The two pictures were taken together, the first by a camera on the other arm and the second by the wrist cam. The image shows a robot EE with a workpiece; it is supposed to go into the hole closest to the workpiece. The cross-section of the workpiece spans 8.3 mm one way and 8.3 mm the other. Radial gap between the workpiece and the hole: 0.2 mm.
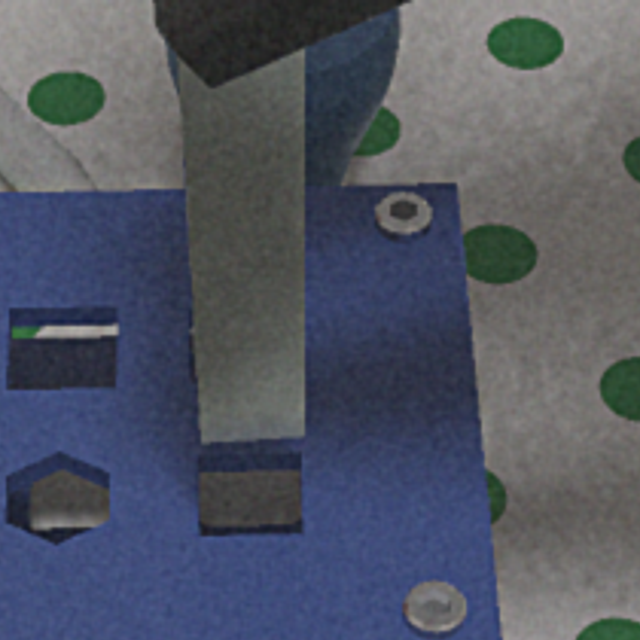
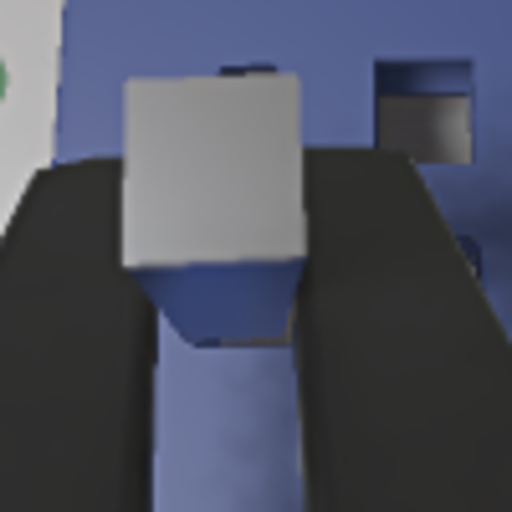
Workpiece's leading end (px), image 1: (249, 403)
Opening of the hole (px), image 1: (249, 493)
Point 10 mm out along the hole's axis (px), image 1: (248, 415)
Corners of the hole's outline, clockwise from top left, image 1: (197, 454), (299, 452), (303, 532), (198, 535)
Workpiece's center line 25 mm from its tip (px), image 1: (241, 146)
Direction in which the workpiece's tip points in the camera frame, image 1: [0.01, 0.58, 0.82]
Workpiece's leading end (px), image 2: (232, 288)
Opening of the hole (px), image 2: (243, 294)
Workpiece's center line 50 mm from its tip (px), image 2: (222, 226)
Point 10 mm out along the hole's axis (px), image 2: (232, 287)
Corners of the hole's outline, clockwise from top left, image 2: (197, 244), (291, 244), (290, 346), (194, 346)
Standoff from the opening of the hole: 11.3 mm
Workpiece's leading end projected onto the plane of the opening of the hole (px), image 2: (244, 296)
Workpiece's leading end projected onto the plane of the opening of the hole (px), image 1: (251, 492)
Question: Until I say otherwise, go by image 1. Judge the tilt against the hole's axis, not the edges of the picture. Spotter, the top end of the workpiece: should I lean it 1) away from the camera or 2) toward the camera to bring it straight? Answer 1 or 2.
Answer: 2
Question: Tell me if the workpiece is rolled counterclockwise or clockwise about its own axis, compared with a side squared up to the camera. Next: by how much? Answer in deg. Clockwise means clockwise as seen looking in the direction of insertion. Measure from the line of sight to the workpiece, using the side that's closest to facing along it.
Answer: Counterclockwise, 2.8°
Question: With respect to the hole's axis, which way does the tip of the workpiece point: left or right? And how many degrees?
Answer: Right, 0.5°
